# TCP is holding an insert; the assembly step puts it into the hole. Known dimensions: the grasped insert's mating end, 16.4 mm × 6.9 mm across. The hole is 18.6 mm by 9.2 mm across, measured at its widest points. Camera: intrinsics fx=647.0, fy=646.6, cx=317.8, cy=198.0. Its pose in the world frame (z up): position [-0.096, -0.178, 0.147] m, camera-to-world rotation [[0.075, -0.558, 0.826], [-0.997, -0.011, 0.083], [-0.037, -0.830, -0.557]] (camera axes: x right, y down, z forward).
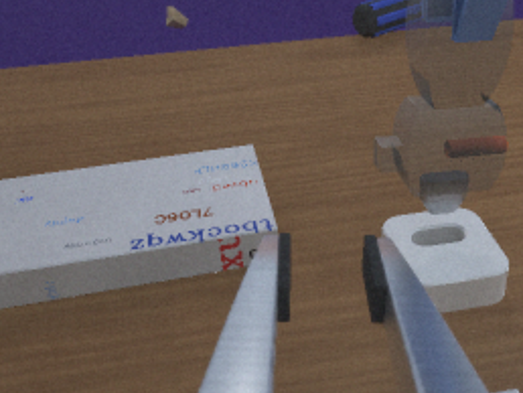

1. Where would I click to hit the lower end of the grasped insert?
(441, 210)

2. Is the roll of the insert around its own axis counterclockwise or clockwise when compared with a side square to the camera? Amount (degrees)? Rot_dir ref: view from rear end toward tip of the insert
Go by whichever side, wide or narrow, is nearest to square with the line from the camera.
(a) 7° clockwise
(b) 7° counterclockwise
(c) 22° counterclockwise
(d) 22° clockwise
c

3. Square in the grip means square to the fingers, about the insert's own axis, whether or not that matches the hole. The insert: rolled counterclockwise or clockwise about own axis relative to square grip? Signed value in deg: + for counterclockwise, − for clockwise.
0

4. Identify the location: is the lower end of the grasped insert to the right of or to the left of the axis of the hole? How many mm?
right, 0.6 mm

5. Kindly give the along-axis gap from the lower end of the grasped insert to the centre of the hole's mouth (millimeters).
9.6 mm

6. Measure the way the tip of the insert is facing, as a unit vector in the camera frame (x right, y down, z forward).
[0.01, 0.89, 0.46]

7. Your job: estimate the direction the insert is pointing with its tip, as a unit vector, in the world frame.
[-0.11, 0.01, -0.99]

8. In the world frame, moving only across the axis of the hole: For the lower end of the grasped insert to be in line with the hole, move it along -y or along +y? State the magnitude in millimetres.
+y, 0.6 mm

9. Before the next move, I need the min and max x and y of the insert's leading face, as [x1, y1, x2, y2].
[428, 207, 455, 214]

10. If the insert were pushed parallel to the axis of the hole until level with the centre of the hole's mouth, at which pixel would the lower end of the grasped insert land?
(439, 233)

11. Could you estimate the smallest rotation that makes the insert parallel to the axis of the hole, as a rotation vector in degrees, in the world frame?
[-1, -6, 0]

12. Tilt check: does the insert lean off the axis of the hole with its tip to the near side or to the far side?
near side

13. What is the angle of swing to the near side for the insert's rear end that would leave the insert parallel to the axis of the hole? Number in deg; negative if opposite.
6

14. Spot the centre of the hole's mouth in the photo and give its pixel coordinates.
(438, 234)

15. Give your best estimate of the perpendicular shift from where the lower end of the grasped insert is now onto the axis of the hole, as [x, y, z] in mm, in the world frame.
[-0.2, 0.6, 0.0]

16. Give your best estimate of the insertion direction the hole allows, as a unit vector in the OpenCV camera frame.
[0.04, 0.83, 0.56]
